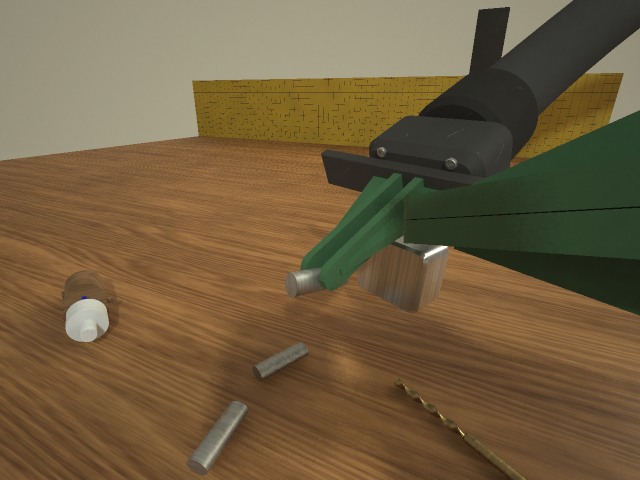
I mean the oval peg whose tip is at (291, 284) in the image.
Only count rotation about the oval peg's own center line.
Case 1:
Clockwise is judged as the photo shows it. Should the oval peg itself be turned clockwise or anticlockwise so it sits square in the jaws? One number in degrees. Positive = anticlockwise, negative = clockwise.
-19
